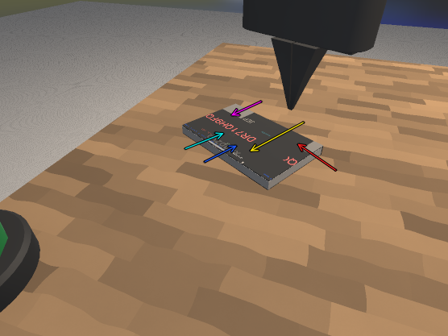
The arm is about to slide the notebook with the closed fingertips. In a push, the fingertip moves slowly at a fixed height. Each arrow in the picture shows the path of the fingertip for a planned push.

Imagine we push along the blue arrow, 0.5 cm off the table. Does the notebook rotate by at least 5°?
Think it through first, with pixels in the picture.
The push goes from (204, 161) to (235, 146).
In the picture, it goes mostly right.
The center of mass is at (248, 139).
The push's line passes through the center of mass.
Pushing right, through the center of mass, slides it with almost no turn.
Answer: No.
